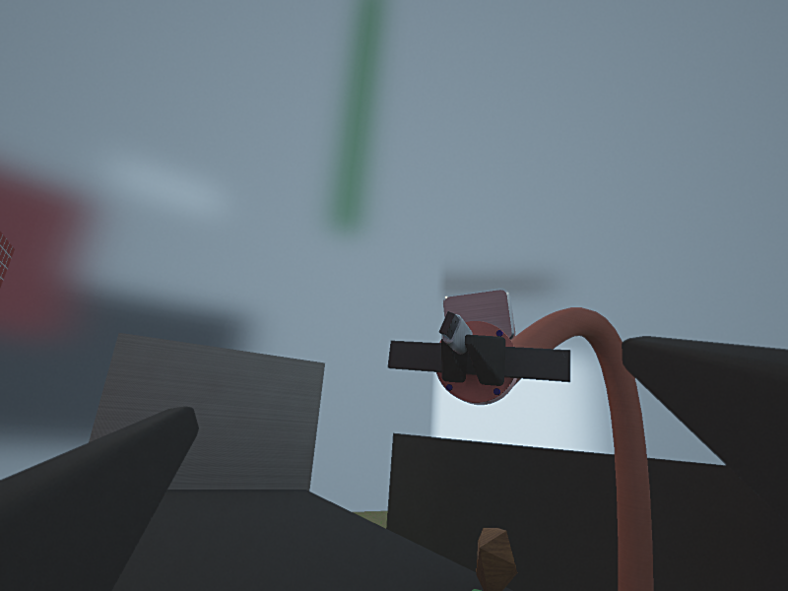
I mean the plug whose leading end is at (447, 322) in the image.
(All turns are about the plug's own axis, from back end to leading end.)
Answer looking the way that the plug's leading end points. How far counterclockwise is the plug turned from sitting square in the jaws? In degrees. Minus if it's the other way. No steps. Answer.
19
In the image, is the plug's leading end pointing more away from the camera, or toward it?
Toward
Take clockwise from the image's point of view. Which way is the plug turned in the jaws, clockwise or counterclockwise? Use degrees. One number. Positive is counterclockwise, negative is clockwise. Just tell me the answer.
-19
